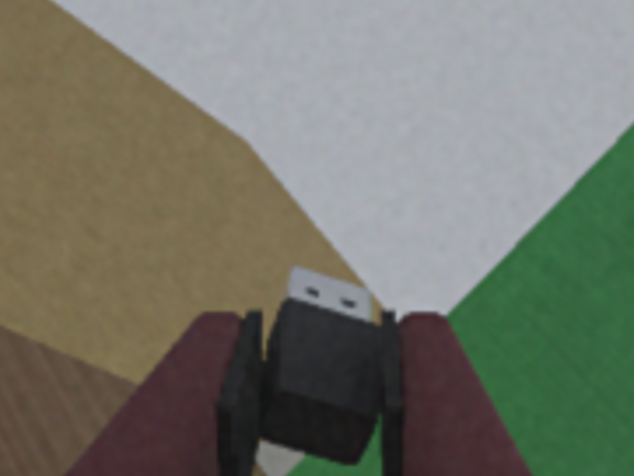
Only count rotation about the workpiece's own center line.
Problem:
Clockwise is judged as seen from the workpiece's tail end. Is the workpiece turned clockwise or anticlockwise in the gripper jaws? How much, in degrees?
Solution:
20.0° clockwise

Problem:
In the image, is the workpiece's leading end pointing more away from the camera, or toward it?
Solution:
away
